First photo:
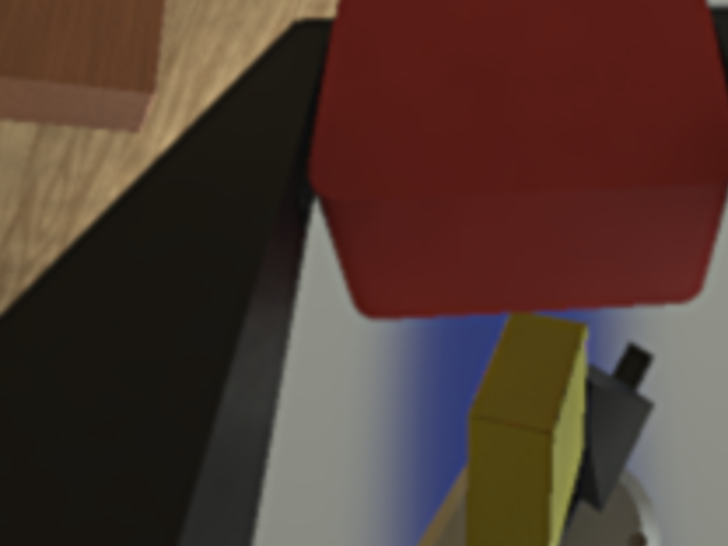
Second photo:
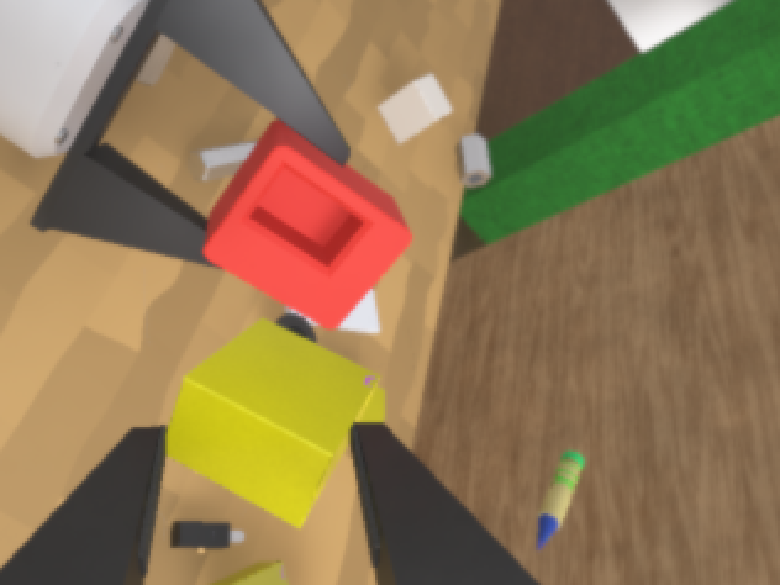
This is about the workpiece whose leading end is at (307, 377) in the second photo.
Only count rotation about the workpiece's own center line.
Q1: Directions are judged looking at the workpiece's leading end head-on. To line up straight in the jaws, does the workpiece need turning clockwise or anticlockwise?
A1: Clockwise

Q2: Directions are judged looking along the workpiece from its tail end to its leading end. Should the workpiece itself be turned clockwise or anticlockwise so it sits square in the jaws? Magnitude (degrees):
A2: 20.0° anticlockwise

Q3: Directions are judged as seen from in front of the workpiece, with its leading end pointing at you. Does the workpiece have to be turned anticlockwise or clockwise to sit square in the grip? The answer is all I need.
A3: Clockwise
